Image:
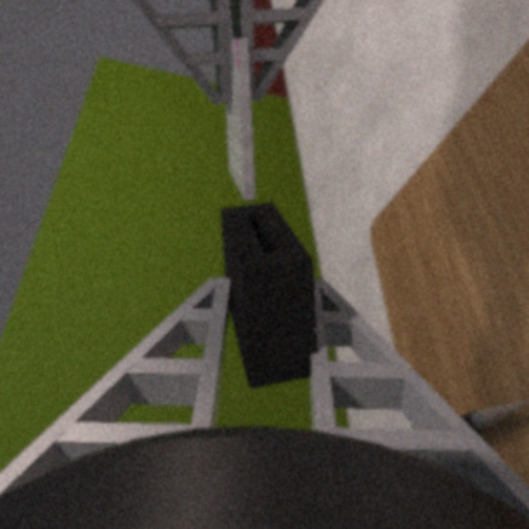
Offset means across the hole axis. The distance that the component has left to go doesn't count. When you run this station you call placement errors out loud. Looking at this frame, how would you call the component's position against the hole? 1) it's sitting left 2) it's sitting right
1
